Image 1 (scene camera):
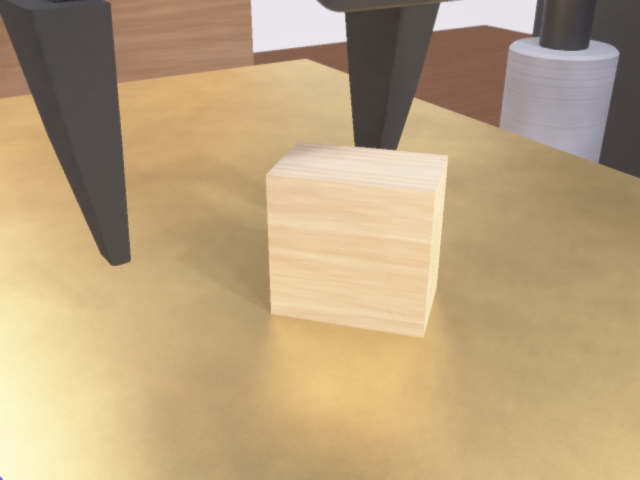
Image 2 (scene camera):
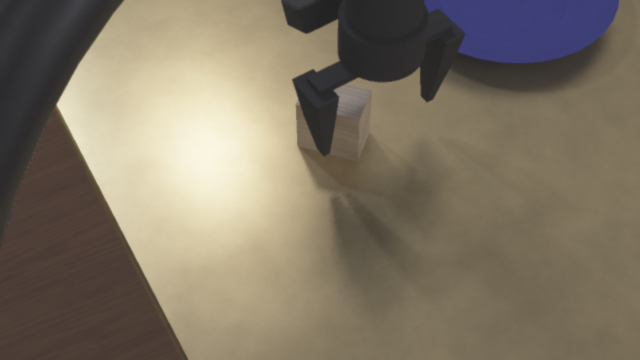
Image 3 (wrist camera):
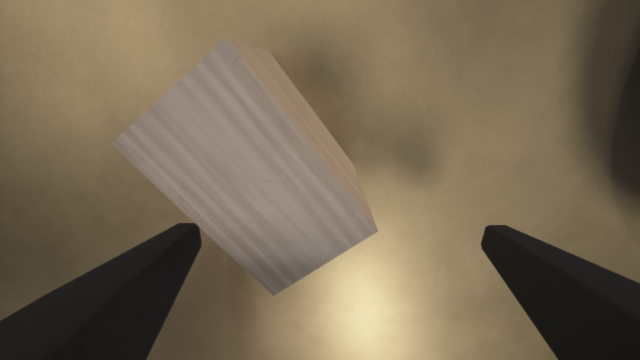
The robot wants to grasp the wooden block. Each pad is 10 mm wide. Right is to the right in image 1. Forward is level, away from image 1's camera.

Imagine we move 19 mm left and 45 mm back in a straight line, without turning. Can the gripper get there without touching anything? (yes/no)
no
